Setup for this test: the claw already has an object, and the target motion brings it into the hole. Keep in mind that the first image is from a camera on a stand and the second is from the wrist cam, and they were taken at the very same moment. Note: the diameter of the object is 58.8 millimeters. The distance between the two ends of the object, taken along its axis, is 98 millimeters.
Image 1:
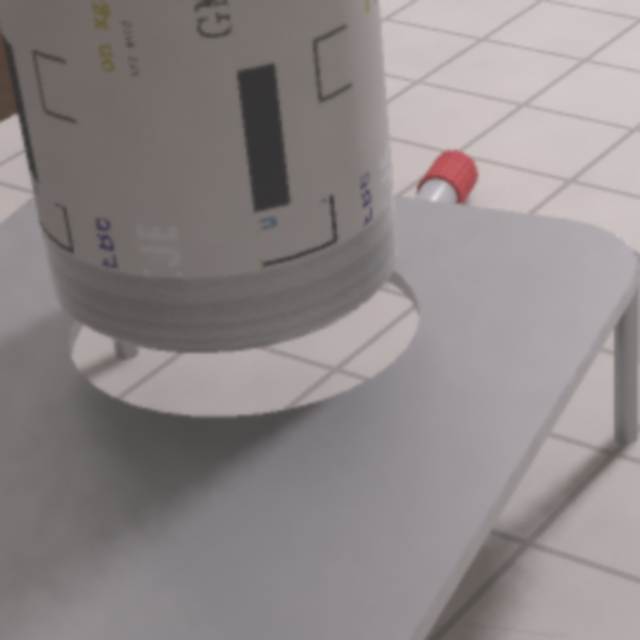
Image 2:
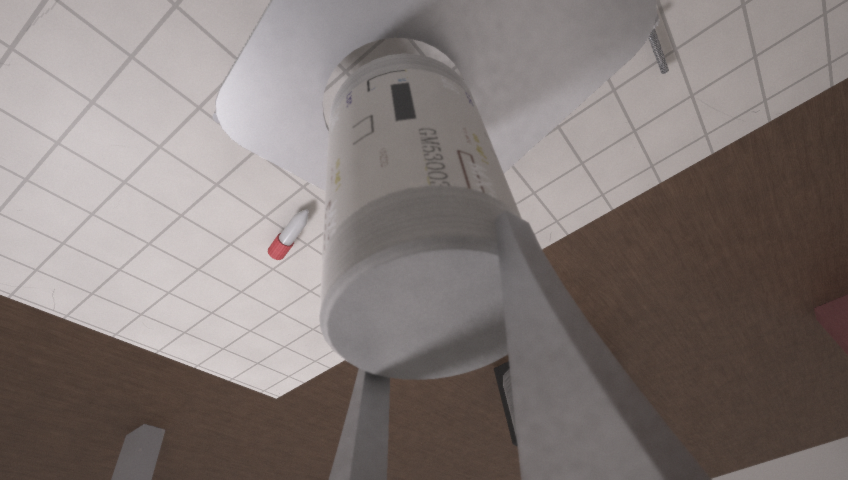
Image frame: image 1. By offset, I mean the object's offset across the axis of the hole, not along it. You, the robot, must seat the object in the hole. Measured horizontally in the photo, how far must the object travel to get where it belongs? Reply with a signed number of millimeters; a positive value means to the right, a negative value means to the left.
+1.9 mm

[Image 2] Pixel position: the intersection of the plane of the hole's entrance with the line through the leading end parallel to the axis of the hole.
(401, 110)

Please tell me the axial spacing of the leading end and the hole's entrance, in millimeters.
10.6 mm

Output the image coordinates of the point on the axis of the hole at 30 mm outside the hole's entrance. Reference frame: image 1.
(224, 163)

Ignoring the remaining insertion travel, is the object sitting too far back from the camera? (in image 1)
No.

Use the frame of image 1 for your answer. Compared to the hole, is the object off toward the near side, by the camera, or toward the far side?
Toward the near side, 0.7 mm.

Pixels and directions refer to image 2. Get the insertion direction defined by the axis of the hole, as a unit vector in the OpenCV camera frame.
[-0.12, -0.70, 0.71]

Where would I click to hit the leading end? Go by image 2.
(403, 123)

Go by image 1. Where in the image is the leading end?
(227, 270)

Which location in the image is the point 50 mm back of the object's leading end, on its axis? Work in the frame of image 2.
(417, 203)

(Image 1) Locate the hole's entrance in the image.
(245, 321)

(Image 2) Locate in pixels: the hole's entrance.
(396, 111)

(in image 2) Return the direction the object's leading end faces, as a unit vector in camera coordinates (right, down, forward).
[-0.12, -0.70, 0.71]

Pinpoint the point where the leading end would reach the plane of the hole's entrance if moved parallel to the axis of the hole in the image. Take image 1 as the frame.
(235, 324)

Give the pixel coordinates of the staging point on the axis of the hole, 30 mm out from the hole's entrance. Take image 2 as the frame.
(402, 151)

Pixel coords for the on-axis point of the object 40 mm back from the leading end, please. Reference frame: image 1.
(197, 46)

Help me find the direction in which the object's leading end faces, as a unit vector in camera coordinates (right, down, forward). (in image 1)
[0.03, 0.79, 0.61]

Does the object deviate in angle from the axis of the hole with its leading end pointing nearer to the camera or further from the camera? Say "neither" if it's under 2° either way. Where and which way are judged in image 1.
neither

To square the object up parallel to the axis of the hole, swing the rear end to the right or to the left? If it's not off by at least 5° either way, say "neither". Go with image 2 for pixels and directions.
neither
